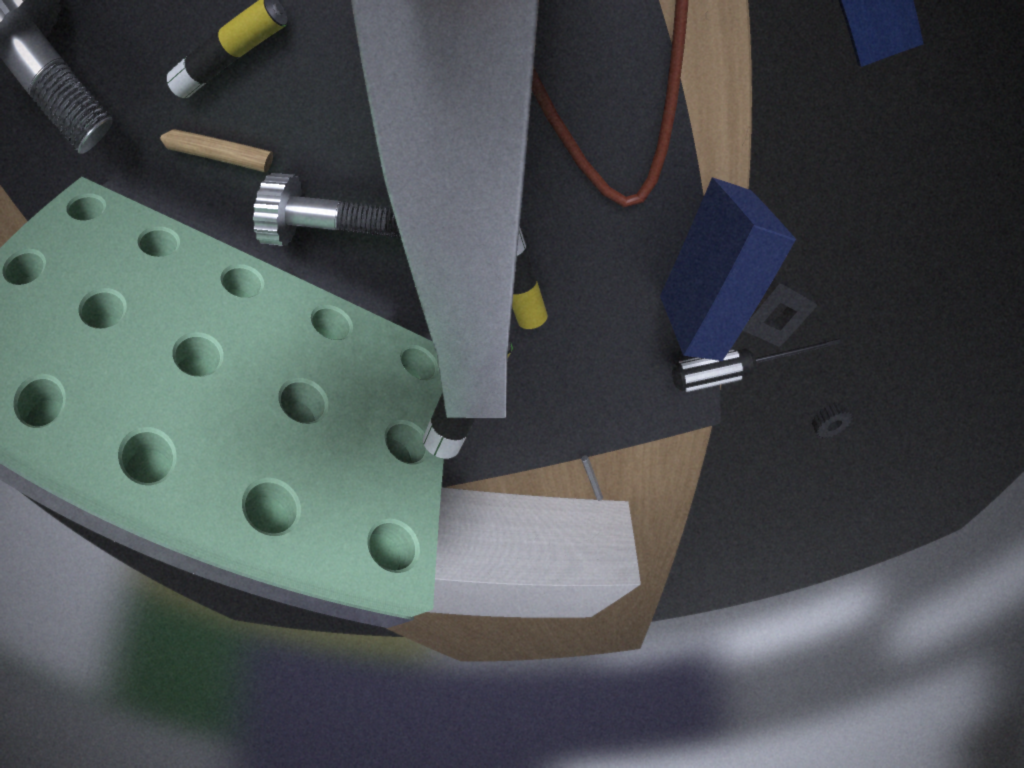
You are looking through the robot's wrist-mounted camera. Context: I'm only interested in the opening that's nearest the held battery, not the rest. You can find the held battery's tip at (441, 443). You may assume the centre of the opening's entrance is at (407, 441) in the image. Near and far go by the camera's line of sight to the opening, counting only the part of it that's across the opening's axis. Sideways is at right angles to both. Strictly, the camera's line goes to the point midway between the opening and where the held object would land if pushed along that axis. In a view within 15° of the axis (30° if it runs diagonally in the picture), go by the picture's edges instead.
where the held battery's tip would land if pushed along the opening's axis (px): (437, 447)
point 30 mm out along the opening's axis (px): (449, 398)
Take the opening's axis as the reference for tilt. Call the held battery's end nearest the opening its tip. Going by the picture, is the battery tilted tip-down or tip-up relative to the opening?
tip-down
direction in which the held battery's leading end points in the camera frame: [-0.38, 0.72, 0.58]
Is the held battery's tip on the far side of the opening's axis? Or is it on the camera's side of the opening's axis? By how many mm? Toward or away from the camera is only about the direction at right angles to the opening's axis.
8 mm to the far side
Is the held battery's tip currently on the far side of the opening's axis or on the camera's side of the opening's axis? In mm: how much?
8 mm to the far side
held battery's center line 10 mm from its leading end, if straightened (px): (454, 431)
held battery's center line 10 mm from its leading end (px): (449, 426)
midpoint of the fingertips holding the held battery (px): (477, 376)
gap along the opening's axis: 3 mm
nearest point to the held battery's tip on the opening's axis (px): (410, 438)
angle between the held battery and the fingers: 24.2°
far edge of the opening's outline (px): (419, 430)
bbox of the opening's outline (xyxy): [387, 422, 426, 461]
